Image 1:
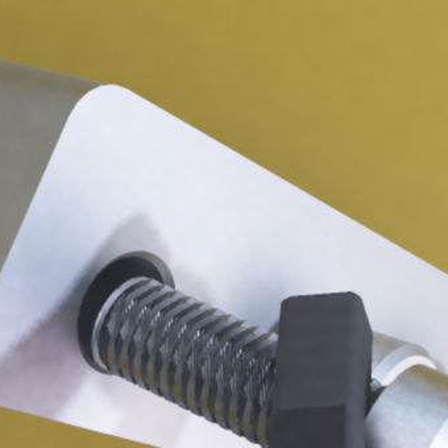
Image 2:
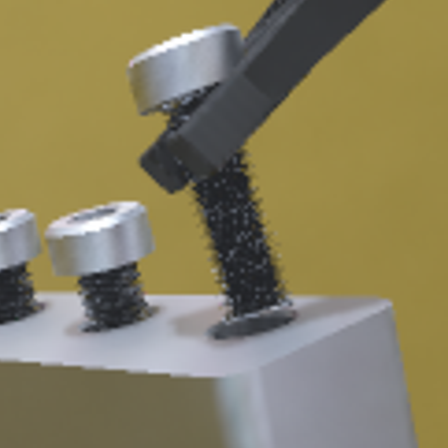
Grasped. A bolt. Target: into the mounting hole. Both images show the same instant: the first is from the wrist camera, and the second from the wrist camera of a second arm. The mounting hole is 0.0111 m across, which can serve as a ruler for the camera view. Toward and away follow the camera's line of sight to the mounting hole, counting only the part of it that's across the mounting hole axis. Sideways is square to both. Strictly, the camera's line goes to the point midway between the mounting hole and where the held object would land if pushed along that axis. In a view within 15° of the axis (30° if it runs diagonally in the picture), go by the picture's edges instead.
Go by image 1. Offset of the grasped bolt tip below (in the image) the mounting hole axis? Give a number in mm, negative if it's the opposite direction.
0.9
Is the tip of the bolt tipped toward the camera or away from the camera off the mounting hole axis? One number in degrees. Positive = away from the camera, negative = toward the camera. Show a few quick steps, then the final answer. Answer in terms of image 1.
If it were straight, the bolt would be seen about 45° from end-on
It's seen about 56° from end-on
Its tail end leans 56 - 45 = 11° away from the camera, so its tip points toward the camera
Answer: -11
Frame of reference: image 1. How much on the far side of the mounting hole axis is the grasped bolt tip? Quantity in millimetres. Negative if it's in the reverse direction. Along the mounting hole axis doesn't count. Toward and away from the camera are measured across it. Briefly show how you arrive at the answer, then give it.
Image 1: tip at x=124, y=322, mounting hole at x=128, y=313
Image 2: tip at x=259, y=314, mounting hole at x=251, y=323
Let g be the gap along the axis, d the offset away from image 1's camera, and s the offset downward in image 1
s ≈ 0.9 mm
In image 1 it looks 0.0 mm out along the axis: 0.71 g + 0.71 d = 0.0
In image 2 it looks 1.0 mm out along the axis: 0.97 g + 0.18 d + 0.16 s = 1.0
Solving: g = 1.1 mm, d = -1.1 mm
Answer: -1.1
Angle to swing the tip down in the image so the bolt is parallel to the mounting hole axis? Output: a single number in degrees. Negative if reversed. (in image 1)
4
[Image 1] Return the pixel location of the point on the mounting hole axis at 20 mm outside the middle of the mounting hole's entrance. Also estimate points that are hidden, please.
x=277, y=369
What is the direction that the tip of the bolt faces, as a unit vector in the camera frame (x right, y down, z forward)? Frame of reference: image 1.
[-0.86, -0.29, 0.42]
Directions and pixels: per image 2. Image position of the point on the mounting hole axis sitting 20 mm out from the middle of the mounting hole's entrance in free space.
x=221, y=180
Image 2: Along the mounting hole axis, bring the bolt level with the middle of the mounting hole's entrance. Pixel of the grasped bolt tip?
x=261, y=321
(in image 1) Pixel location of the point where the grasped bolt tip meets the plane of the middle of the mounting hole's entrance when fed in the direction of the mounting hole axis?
x=117, y=319
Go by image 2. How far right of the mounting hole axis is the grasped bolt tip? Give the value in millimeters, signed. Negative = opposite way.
1.4
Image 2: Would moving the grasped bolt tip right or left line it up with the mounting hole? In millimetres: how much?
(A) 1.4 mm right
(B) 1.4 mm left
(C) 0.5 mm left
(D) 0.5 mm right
B
